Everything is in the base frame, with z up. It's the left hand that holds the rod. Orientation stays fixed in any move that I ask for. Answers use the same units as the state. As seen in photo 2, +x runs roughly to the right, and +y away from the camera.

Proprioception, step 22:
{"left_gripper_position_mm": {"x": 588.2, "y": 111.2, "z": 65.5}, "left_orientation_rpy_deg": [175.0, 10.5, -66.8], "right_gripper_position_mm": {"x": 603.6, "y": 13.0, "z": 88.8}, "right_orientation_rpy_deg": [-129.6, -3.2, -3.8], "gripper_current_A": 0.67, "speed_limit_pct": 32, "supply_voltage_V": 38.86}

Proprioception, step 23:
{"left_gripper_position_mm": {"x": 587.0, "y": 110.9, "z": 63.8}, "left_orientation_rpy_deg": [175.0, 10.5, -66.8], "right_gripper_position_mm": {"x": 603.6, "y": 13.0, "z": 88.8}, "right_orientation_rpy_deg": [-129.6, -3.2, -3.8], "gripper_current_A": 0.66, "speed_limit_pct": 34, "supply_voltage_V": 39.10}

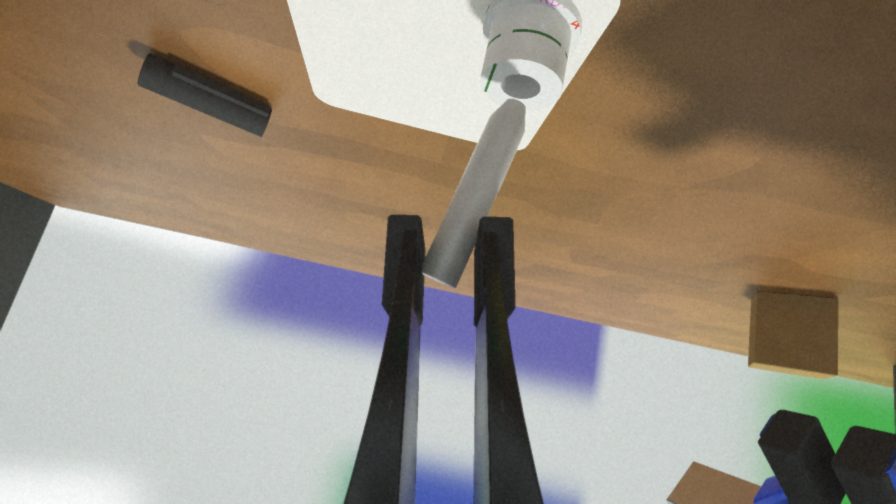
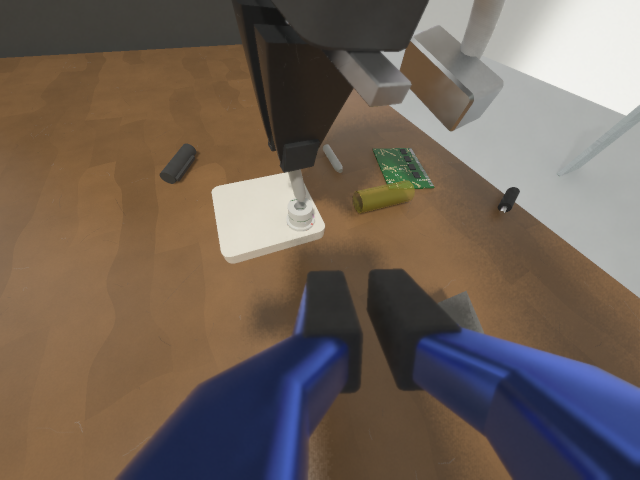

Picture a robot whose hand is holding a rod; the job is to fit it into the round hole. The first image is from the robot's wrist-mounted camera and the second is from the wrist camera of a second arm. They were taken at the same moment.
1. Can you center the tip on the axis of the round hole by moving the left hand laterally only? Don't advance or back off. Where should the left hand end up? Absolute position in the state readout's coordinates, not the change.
{"x": 586.0, "y": 110.1, "z": 63.8}
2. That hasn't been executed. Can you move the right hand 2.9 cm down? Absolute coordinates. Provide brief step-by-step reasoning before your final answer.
Now at {"x": 603.6, "y": 13.0, "z": 88.8}
Move by {"x": 0.0, "y": 0.0, "z": -29.0}
x: 603.6 + 0.0 = 603.6
y: 13.0 + 0.0 = 13.0
z: 88.8 - 29.0 = 59.8
Answer: {"x": 603.6, "y": 13.0, "z": 59.8}
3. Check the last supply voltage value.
39.10 V
